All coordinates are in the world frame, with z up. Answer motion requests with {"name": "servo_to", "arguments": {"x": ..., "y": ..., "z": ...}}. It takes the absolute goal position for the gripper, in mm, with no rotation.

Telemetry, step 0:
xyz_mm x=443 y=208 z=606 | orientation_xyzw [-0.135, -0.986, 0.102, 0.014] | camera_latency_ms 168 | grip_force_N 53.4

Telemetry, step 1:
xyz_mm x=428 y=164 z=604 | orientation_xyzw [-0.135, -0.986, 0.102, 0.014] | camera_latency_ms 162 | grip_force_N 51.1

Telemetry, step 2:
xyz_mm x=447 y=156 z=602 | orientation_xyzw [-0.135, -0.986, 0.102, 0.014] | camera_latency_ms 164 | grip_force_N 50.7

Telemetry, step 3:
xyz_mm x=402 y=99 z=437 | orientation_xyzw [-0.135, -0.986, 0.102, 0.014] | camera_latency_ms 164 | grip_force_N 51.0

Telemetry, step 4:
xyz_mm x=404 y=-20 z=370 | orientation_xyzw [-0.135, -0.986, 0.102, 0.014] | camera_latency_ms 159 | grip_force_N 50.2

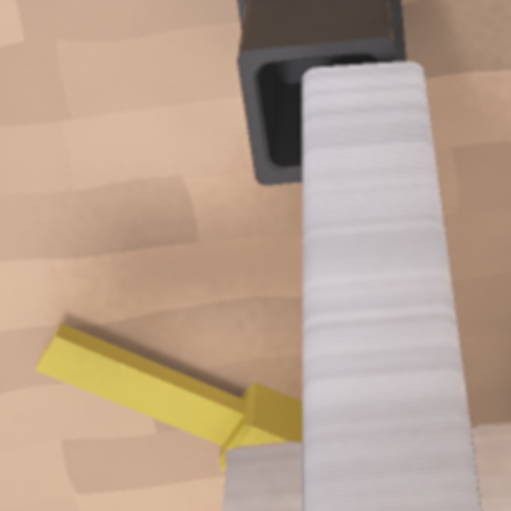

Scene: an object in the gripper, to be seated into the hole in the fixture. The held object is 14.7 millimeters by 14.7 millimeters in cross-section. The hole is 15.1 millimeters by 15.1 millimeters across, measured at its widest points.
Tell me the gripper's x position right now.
404 mm
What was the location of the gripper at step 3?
x=402 y=99 z=437
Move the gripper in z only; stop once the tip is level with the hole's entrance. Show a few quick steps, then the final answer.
Now at x=404 y=-20 z=370
Move by x=0 y=0 z=-2
x: 404 + 0 = 404
y: -20 + 0 = -20
z: 370 - 2 = 368
Answer: {"name": "servo_to", "arguments": {"x": 404, "y": -20, "z": 368}}
